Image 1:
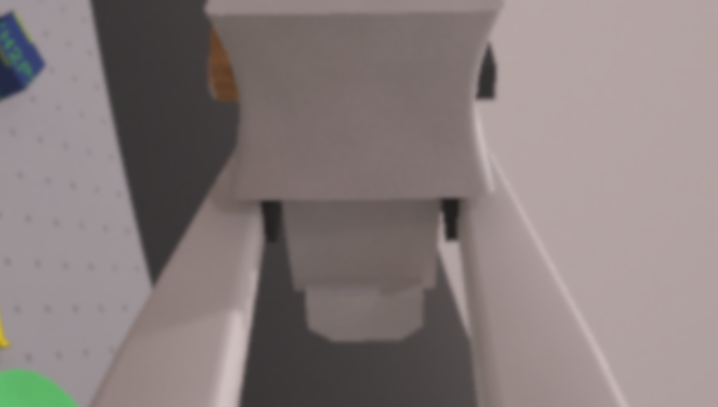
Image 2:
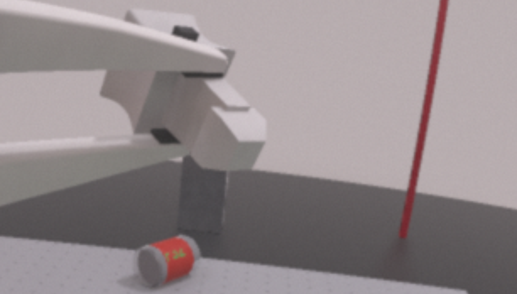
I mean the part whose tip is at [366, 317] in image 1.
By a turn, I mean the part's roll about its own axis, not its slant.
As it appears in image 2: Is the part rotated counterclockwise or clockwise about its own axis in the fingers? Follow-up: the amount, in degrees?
clockwise, 0.8°
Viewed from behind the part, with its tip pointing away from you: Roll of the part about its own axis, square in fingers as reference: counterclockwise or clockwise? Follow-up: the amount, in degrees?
counterclockwise, 0.8°
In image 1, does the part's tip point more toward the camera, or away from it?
away
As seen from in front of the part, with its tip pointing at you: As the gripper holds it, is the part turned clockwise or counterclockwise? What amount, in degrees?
clockwise, 0.8°
